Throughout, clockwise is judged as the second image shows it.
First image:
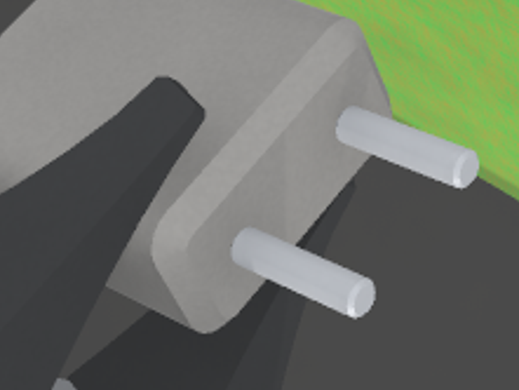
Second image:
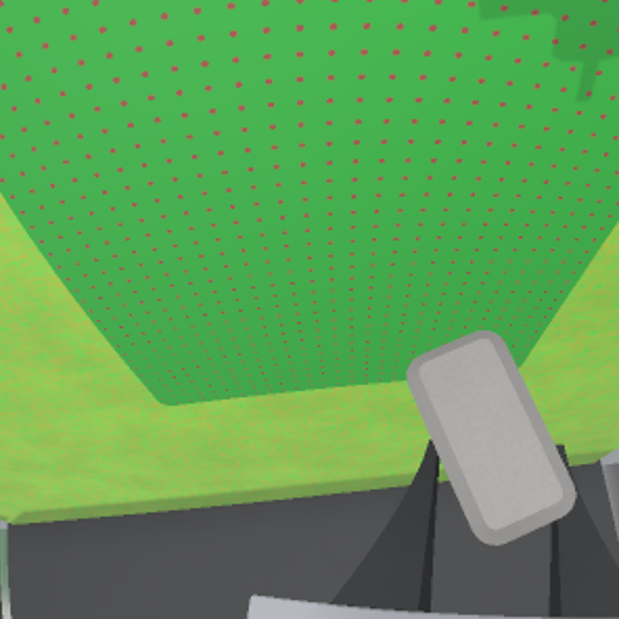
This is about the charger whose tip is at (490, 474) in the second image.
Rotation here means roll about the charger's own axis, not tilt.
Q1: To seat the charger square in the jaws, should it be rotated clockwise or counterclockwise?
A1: clockwise
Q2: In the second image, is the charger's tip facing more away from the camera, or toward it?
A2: away
